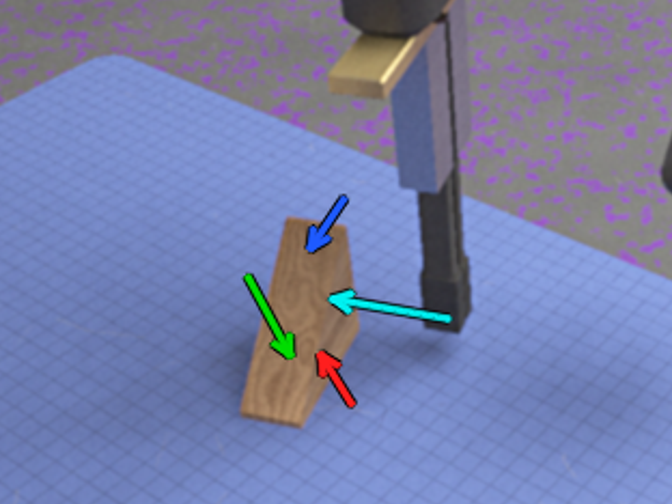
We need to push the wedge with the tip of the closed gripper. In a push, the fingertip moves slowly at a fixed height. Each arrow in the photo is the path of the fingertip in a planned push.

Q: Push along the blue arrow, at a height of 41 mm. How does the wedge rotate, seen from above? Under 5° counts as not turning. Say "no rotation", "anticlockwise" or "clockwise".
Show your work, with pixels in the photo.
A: The push goes from (344, 198) to (310, 248).
In the photo, it goes mostly down.
The center of mass is at (306, 322). Projected to the push's height, it's at (297, 266).
The push's line passes through the center of mass.
Pushing down, through the center of mass, slides it with almost no turn.
Answer: no rotation
